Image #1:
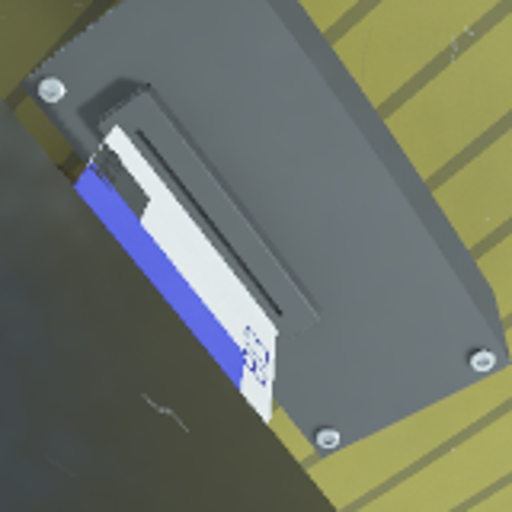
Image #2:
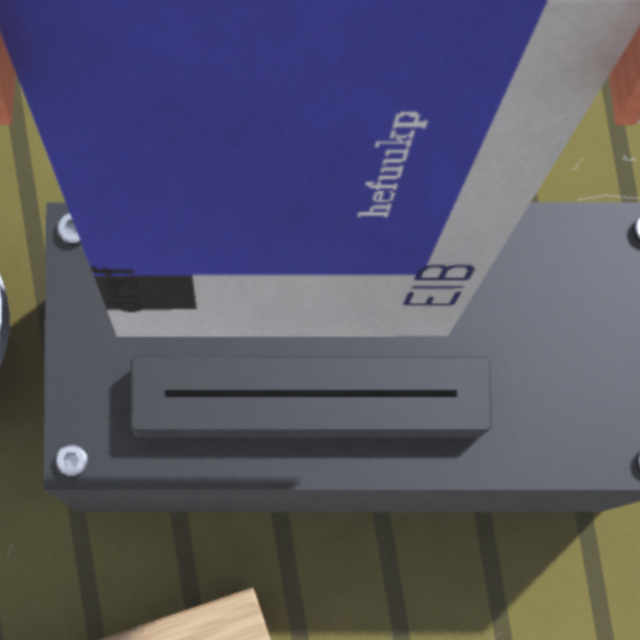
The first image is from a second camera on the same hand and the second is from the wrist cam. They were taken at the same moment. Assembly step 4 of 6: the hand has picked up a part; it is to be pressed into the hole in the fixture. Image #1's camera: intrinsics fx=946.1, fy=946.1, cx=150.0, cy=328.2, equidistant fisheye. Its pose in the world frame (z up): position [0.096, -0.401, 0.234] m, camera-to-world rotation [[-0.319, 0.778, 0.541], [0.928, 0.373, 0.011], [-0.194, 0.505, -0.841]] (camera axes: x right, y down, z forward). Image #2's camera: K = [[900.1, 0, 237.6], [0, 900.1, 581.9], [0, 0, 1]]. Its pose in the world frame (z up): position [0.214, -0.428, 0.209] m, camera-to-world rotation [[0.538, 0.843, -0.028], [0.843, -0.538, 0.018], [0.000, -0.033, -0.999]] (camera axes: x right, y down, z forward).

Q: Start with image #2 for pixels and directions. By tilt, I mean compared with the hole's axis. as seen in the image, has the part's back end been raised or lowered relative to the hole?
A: it's been raised.
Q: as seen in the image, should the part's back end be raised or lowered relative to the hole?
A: it should be lowered.
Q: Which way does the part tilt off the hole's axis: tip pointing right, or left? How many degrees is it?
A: 0°
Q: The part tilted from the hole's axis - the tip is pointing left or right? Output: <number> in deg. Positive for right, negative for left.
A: 0
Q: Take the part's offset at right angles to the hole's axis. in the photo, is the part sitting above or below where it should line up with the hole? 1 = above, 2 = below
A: 1
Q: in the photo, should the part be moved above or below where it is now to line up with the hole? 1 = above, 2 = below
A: 2
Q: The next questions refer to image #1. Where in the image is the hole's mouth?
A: (211, 225)
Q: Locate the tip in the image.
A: (198, 231)
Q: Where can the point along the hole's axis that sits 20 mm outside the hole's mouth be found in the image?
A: (198, 265)
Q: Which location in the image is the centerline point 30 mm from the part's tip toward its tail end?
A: (179, 297)
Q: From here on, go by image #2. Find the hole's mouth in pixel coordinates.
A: (310, 393)
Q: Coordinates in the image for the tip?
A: (282, 334)
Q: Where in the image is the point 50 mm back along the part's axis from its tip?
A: (301, 164)
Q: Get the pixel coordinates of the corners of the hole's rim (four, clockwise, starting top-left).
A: (169, 389), (451, 389), (452, 397), (169, 397)
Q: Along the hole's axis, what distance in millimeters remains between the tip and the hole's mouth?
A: 20 mm
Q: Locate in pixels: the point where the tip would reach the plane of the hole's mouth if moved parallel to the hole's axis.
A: (276, 368)
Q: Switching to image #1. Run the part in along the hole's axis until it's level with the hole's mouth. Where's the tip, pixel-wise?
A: (211, 192)
